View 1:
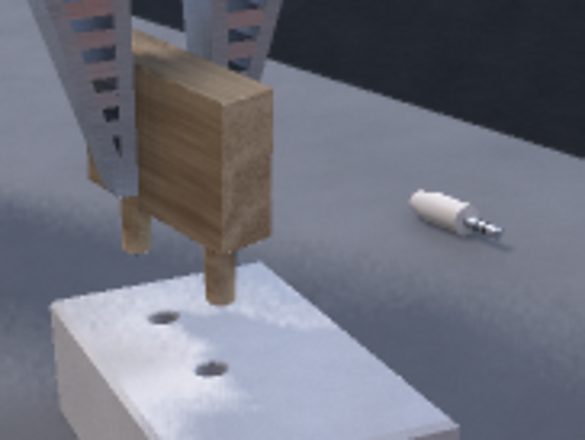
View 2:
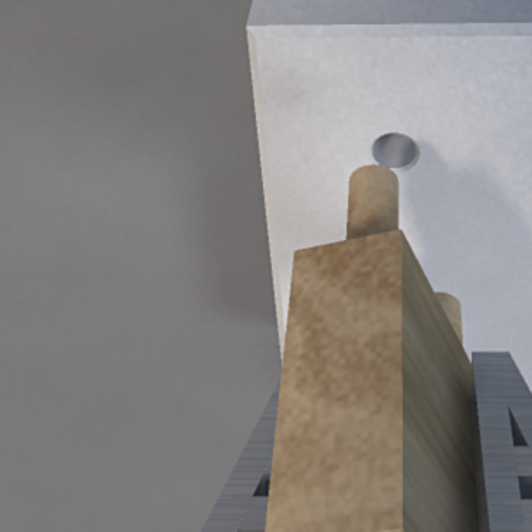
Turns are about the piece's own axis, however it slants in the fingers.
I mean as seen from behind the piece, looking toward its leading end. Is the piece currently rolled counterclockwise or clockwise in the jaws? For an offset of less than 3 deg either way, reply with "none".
counterclockwise
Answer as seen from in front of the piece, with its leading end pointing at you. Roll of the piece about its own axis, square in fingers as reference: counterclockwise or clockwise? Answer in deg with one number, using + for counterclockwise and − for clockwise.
-18
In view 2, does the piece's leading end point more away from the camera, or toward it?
away
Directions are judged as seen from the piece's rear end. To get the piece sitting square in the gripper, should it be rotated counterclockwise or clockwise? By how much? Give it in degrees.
clockwise, 18 deg
